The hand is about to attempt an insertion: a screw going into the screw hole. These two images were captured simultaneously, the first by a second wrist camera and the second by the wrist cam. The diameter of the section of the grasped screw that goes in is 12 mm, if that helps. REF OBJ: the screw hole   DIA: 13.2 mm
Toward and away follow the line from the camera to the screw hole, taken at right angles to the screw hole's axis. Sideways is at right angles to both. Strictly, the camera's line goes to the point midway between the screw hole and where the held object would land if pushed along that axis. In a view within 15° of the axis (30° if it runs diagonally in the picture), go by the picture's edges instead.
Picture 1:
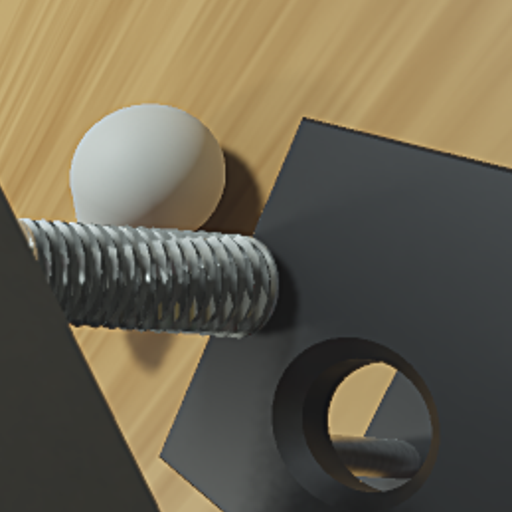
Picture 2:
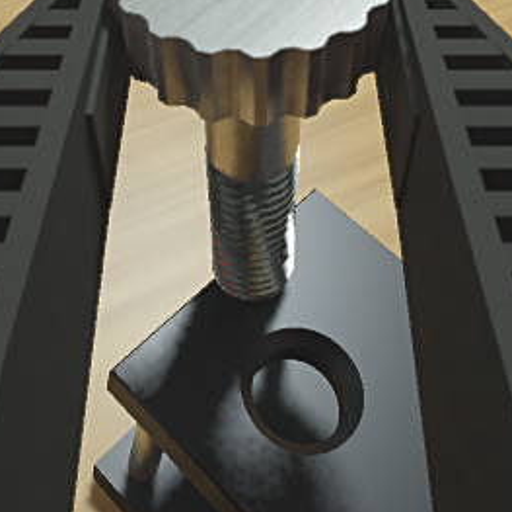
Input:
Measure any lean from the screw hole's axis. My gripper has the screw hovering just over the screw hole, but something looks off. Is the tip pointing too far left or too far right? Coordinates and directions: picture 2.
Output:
Too far right.

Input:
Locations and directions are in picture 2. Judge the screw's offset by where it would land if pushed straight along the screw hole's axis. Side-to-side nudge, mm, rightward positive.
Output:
13 mm

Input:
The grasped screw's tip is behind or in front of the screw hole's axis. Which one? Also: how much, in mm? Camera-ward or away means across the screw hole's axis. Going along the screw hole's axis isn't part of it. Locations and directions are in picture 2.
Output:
behind, 13 mm

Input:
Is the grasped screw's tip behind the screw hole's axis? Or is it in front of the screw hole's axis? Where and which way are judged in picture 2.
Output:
behind
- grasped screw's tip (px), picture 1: [243, 286]
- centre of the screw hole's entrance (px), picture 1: [347, 422]
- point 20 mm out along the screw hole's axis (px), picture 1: [191, 407]
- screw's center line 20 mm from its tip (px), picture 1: [81, 275]
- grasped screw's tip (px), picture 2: [252, 266]
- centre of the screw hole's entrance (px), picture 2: [302, 387]
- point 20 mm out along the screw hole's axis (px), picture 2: [341, 314]
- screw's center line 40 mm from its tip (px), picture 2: [252, 75]
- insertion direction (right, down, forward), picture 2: [-0.19, 0.72, 0.67]
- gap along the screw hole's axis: 1 mm
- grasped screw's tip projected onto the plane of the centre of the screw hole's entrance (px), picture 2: [251, 271]
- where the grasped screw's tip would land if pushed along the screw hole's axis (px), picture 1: [251, 287]

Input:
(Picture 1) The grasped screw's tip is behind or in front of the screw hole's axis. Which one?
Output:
behind

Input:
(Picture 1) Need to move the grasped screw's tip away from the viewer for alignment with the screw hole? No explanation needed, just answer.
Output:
no

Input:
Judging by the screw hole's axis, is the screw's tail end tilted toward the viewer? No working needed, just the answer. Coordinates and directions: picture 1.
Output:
no
